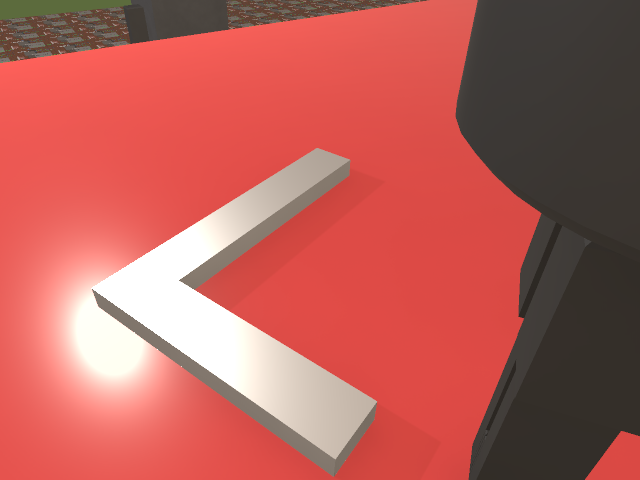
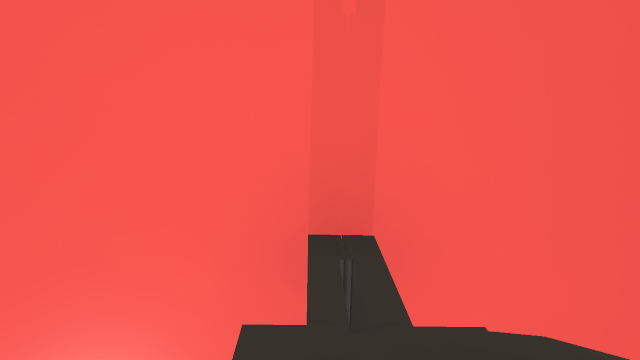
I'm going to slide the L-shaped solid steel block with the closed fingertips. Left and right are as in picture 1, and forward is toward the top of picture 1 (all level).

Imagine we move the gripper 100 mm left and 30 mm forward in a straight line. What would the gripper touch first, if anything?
The L-shaped solid steel block
